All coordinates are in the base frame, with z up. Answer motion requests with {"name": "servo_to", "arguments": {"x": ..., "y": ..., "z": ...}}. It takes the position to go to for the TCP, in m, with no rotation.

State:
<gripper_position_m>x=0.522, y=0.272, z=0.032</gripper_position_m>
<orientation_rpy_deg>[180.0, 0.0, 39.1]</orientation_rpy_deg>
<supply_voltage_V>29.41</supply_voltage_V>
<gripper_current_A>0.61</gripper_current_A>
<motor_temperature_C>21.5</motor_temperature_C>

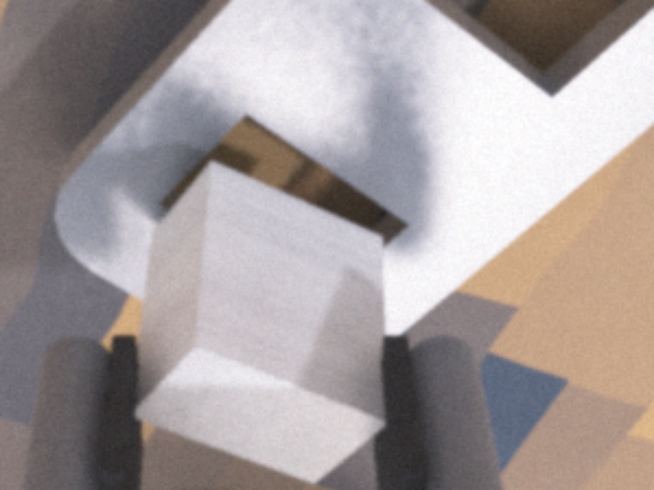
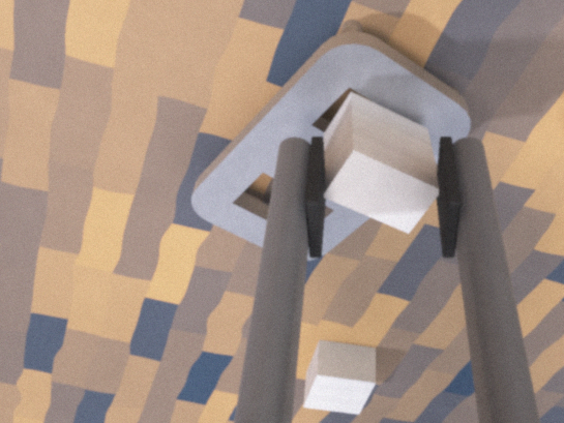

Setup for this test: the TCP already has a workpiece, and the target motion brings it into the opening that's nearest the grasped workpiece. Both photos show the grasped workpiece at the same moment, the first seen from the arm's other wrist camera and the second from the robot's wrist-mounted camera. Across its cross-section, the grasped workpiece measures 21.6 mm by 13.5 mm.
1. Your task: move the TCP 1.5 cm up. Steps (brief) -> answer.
Now at x=0.522, y=0.272, z=0.032
Move by x=0.000, y=0.000, z=0.015
x: 0.522 + 0.000 = 0.522
y: 0.272 + 0.000 = 0.272
z: 0.032 + 0.015 = 0.047
=> {"name": "servo_to", "arguments": {"x": 0.522, "y": 0.272, "z": 0.047}}

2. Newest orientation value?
[180.0, 0.0, 39.1]

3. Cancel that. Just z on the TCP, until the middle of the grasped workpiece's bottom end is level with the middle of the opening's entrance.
{"name": "servo_to", "arguments": {"x": 0.522, "y": 0.272, "z": 0.030}}
